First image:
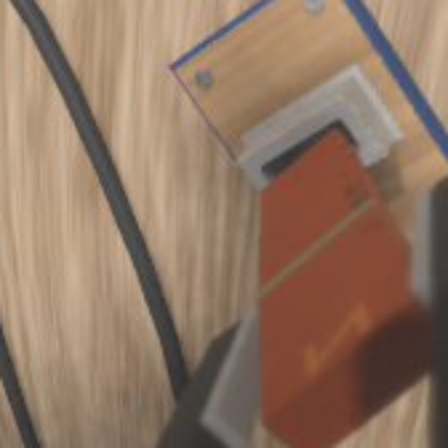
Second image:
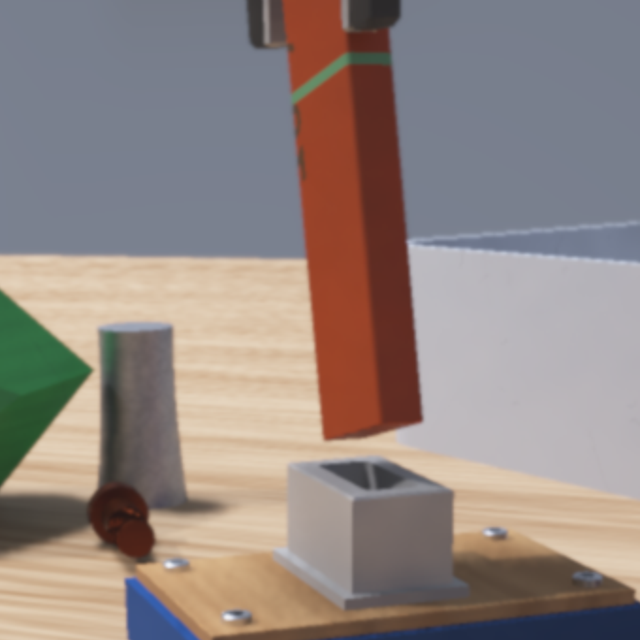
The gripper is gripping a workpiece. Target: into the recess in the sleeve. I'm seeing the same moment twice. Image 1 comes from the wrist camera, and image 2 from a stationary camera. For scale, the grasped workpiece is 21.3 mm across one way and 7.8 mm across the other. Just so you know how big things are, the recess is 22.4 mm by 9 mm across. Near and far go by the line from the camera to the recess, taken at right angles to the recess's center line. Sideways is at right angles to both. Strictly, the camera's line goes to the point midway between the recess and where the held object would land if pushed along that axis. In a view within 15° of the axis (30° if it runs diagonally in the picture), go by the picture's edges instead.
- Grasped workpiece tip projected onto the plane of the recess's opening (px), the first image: [313, 162]
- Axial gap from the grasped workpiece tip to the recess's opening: 6.6 mm
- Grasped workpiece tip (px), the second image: [371, 432]
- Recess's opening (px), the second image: [366, 475]
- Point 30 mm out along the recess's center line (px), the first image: [281, 220]
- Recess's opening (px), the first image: [309, 159]
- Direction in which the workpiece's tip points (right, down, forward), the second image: [0.10, 0.99, 0.06]
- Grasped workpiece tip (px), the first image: [308, 173]
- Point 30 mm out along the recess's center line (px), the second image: [367, 280]
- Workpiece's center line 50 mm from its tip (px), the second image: [342, 109]
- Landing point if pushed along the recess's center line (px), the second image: [371, 474]
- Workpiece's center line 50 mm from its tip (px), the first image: [329, 257]
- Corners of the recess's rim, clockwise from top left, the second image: [315, 464], [367, 460], [421, 486], [366, 491]
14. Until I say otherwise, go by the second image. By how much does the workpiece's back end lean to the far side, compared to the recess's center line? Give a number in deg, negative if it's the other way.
+15
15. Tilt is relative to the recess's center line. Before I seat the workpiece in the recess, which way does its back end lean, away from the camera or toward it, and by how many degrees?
Away from the camera, by 15 degrees.
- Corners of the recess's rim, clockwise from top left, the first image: [258, 167], [340, 116], [363, 150], [281, 199]
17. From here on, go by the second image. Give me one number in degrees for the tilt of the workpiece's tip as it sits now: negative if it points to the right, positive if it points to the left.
-5°
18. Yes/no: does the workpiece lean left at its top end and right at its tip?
yes
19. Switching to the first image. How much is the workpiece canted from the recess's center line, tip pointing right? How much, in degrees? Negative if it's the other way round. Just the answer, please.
-9
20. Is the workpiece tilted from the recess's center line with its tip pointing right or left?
Left
